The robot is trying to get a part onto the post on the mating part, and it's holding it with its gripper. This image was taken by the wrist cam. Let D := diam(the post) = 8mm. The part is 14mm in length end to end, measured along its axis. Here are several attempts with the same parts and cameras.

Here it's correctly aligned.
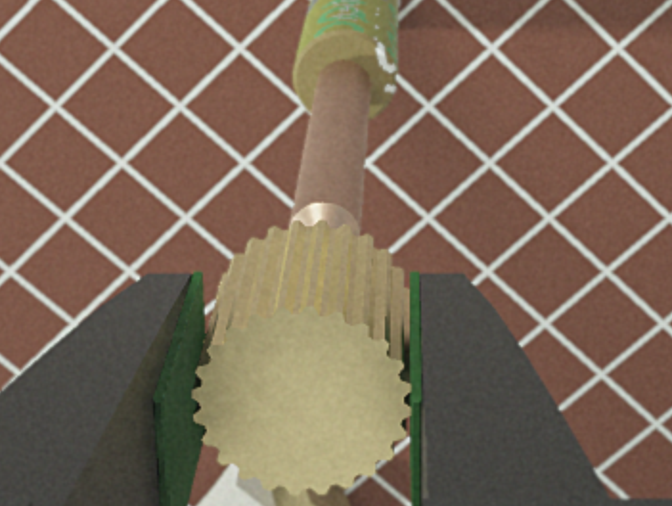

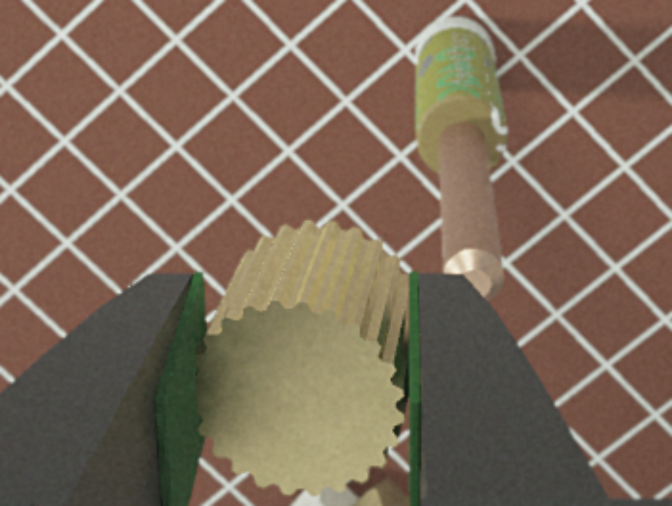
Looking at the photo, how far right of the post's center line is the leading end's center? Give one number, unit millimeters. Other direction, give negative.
-16.9
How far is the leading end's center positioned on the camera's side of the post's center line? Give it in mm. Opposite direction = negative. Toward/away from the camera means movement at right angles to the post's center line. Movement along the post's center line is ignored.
16.2
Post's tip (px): x=474, y=284
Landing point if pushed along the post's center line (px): x=345, y=167
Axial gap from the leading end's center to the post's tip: 30.7 mm

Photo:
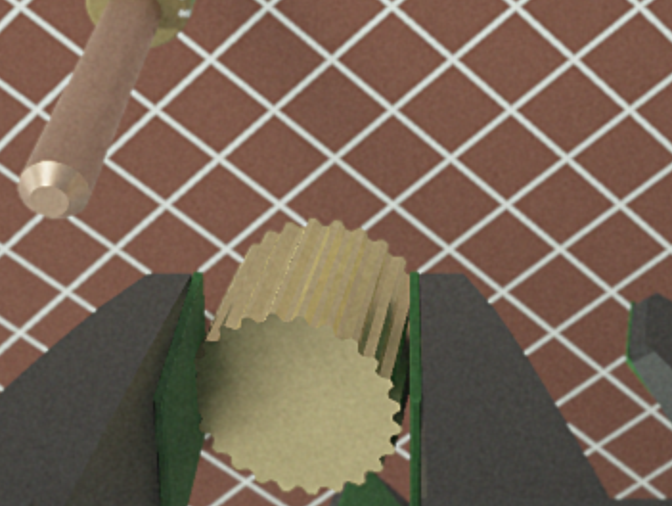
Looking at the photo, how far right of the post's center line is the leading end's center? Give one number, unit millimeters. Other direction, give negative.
31.2
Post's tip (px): x=49, y=201
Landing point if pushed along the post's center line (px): x=337, y=208
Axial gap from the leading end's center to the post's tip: 14.1 mm

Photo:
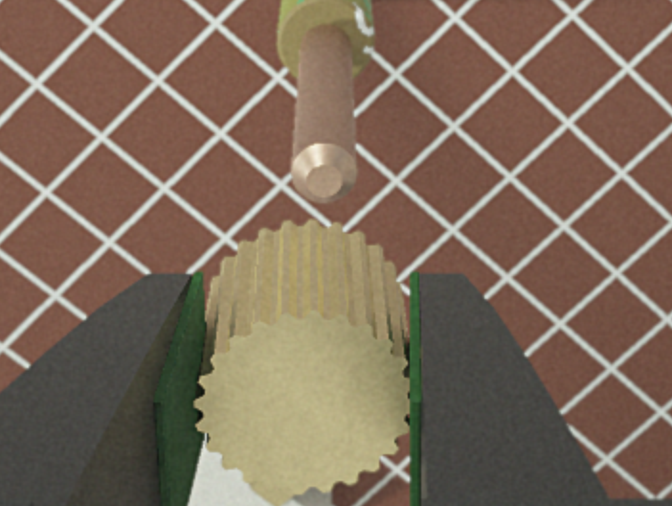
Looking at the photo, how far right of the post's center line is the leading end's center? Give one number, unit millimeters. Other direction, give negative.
-1.7
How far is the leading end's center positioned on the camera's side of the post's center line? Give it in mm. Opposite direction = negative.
-0.8
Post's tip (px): x=324, y=180
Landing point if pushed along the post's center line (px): x=310, y=187
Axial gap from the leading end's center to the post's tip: 23.1 mm

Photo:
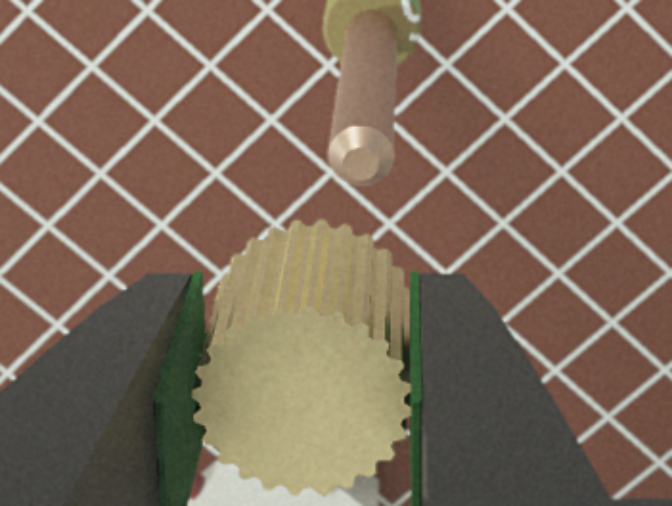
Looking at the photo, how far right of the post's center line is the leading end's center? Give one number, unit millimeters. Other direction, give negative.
-3.3
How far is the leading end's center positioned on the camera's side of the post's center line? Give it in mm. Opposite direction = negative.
-3.8
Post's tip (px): x=360, y=163
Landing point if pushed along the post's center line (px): x=330, y=189
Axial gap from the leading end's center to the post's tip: 22.9 mm
